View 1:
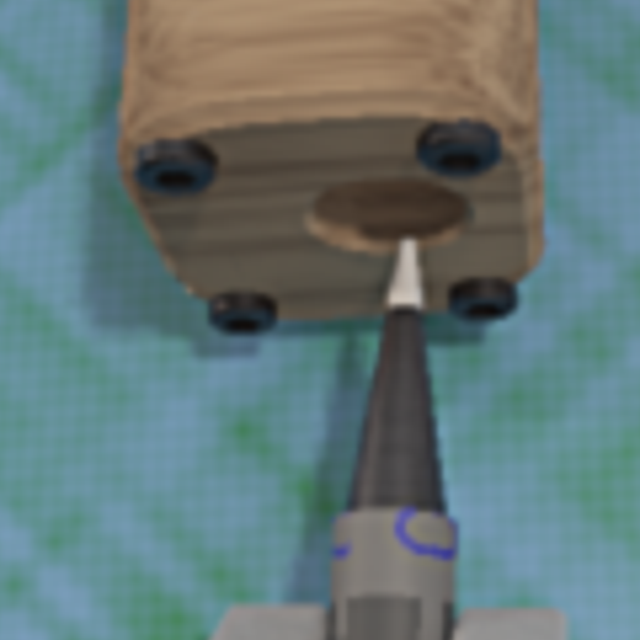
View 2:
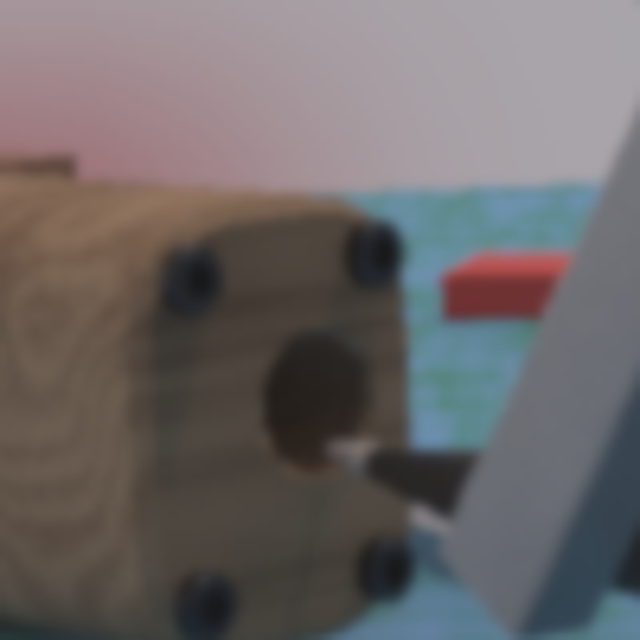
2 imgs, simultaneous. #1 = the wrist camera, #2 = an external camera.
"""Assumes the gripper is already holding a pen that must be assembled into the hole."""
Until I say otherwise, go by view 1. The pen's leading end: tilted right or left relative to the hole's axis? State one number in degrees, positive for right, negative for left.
3
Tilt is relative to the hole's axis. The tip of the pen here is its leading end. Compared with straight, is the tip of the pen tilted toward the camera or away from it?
The tip is tilted 5° toward the camera.
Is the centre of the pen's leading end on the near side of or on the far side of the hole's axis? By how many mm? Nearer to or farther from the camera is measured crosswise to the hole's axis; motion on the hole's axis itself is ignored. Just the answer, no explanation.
4.1 mm to the far side
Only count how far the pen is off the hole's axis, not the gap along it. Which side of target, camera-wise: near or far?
Far.
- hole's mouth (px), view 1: (389, 216)
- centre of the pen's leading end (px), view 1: (408, 241)
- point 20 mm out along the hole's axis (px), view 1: (390, 462)
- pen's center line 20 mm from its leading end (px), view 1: (397, 488)
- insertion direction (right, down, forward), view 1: [-0.05, -0.97, 0.22]
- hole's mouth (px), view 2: (319, 403)
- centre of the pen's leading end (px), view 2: (331, 451)
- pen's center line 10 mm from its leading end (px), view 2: (407, 472)
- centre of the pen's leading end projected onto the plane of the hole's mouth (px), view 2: (330, 451)
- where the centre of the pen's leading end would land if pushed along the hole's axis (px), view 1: (407, 239)
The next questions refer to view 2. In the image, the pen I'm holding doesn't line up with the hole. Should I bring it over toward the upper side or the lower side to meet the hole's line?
upper
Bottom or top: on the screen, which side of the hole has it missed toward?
bottom
